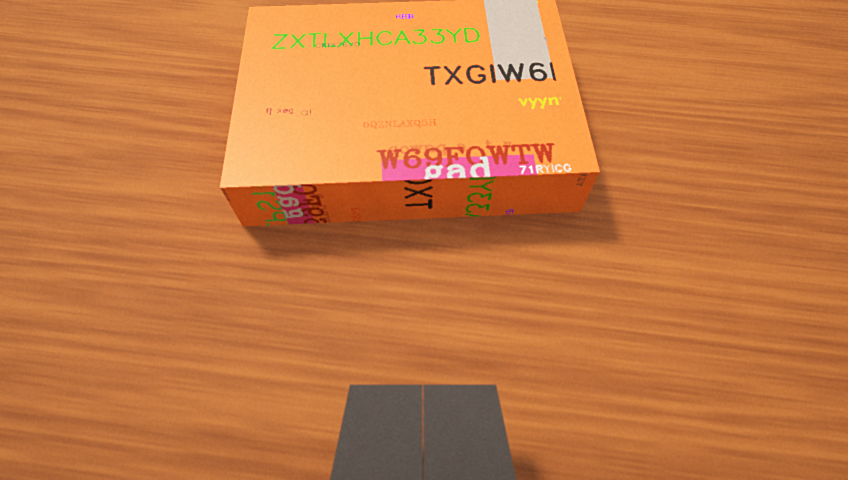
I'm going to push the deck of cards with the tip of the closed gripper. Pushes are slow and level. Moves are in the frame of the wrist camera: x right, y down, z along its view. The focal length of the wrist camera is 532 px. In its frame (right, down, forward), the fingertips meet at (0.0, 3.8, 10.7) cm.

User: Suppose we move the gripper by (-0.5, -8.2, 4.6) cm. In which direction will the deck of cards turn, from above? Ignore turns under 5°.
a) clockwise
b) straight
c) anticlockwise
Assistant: b
